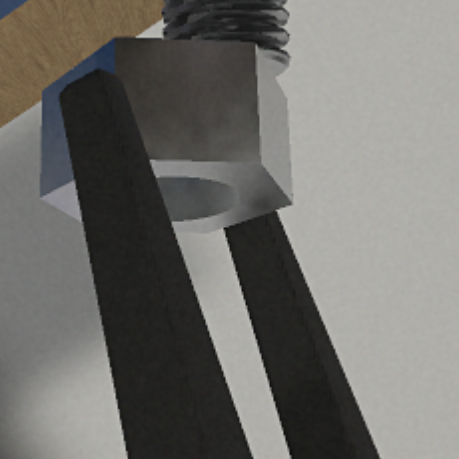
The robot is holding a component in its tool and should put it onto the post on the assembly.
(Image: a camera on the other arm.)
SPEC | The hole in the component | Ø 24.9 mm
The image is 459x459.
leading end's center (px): (165, 93)
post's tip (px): (225, 72)
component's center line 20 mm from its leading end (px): (167, 199)
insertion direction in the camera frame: [-0.02, -1.00, 0.01]
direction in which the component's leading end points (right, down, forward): [0.00, -0.97, 0.24]
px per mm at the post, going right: 5.5
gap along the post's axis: 4.7 mm
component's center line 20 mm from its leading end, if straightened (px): (168, 204)
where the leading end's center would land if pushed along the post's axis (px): (165, 66)

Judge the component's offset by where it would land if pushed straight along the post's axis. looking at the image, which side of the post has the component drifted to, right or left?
left

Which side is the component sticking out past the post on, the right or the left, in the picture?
left

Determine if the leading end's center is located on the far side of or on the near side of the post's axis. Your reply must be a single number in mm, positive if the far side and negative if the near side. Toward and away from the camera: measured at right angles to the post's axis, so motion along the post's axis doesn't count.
-6.6

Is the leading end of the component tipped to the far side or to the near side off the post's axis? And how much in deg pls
far side, 13°

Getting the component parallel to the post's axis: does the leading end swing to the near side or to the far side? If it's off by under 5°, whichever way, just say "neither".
near side
